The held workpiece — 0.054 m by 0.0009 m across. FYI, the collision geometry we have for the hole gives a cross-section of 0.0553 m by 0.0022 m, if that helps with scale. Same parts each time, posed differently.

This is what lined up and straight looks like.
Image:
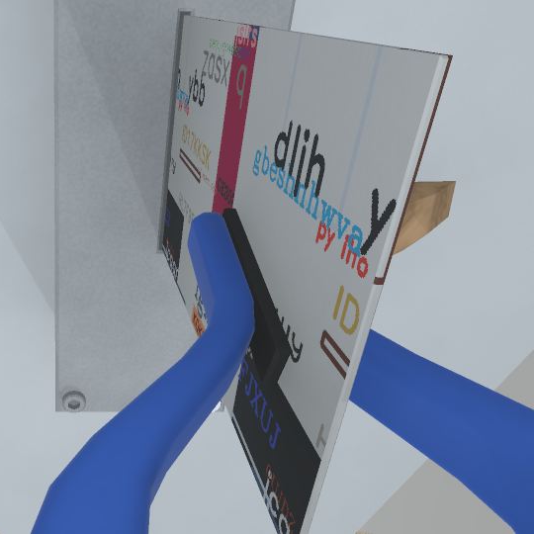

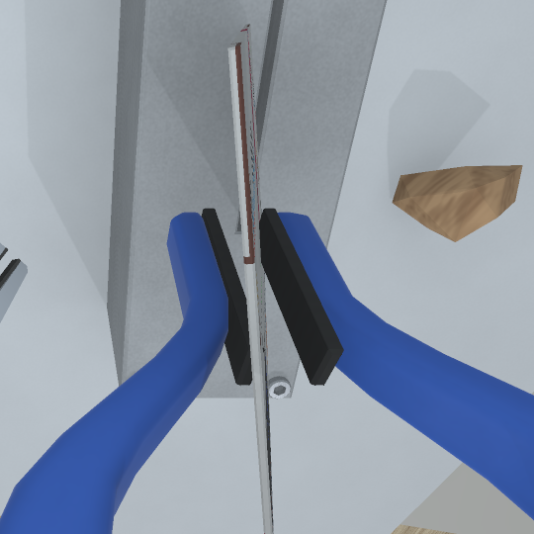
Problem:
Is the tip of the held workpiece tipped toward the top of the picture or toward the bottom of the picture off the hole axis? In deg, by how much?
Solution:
1° down
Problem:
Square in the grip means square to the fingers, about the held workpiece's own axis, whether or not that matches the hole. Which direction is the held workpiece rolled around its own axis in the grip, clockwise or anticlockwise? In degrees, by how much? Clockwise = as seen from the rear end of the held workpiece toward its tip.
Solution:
12° anticlockwise
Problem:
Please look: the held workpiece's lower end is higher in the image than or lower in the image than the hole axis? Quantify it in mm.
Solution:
6 mm lower
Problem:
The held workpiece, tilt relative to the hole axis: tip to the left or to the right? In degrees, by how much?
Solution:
18° right

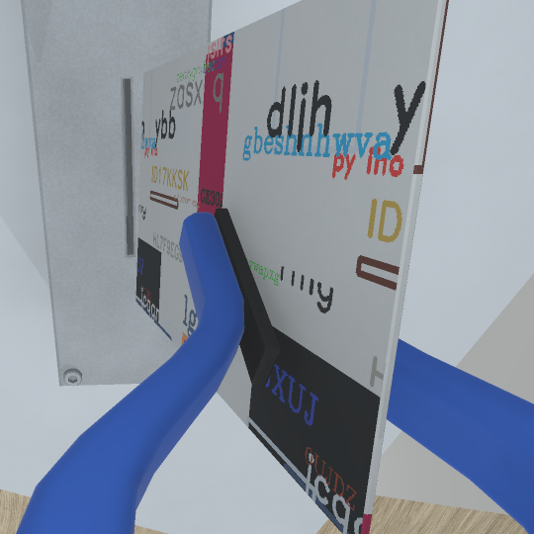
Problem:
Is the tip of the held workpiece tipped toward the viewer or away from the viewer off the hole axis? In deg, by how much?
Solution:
11° away
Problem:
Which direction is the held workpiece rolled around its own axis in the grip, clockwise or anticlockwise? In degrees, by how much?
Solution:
0°
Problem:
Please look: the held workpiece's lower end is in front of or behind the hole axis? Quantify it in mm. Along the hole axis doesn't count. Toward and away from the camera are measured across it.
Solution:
7 mm in front
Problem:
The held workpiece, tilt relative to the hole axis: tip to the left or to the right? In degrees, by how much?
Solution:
13° left

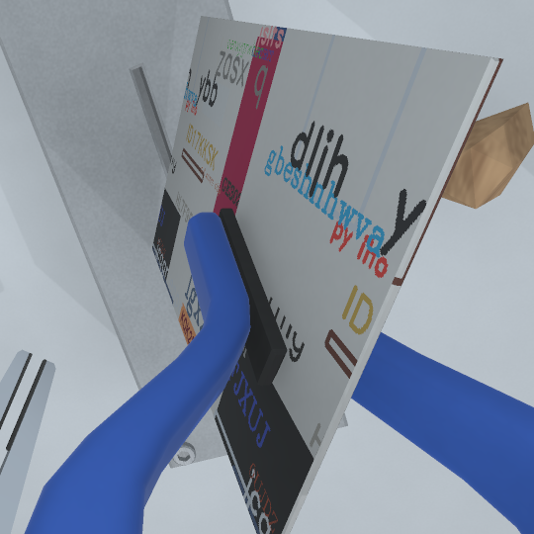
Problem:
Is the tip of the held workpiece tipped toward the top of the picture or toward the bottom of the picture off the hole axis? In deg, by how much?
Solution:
7° up
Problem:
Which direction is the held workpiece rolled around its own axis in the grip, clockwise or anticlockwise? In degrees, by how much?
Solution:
7° clockwise
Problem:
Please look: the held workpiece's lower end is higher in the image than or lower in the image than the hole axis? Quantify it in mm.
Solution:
9 mm higher
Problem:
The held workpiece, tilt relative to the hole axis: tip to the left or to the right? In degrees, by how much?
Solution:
7° left

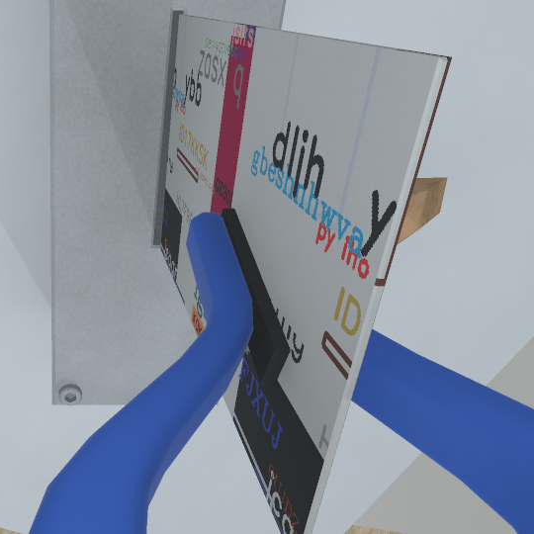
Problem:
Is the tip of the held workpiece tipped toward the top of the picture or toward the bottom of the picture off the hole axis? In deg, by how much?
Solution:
0°
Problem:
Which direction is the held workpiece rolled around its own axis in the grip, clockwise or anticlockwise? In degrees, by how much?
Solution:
1° anticlockwise
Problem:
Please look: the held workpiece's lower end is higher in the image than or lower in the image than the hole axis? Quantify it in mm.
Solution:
0 mm
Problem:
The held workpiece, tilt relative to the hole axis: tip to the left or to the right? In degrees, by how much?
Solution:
1° left
